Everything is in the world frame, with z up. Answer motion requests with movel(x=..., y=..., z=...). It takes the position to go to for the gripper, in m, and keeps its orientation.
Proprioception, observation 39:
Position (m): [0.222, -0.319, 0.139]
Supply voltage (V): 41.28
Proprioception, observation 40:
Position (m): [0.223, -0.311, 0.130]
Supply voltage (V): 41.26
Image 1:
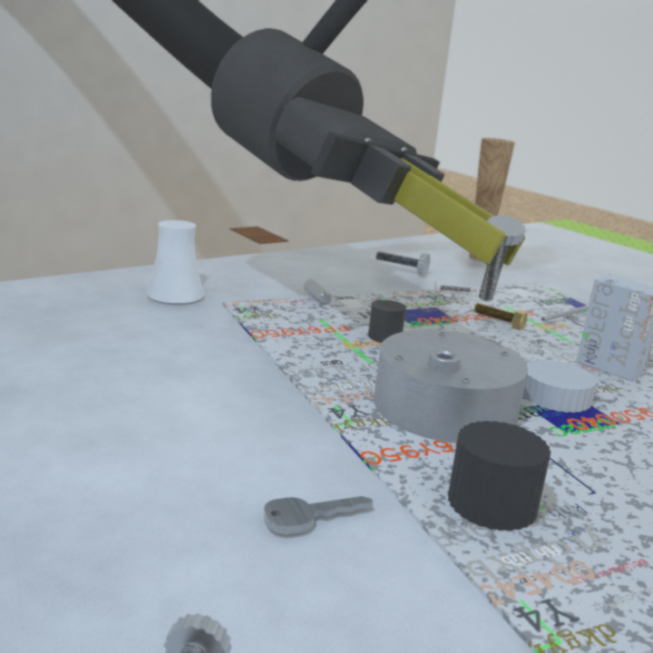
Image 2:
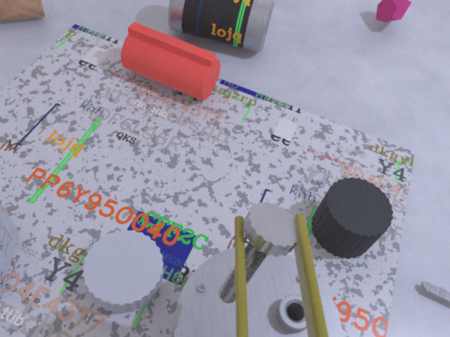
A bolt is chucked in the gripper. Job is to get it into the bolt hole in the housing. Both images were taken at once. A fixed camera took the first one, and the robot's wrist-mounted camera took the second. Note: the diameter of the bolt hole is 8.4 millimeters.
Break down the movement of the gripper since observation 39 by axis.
[0.001, 0.008, -0.009]
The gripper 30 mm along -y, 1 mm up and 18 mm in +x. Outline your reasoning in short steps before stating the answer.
Now at [0.223, -0.311, 0.130]
Move by [0.018, -0.030, 0.001]
x: 0.223 + 0.018 = 0.241
y: -0.311 - 0.030 = -0.341
z: 0.130 + 0.001 = 0.131
So: movel(x=0.241, y=-0.341, z=0.131)
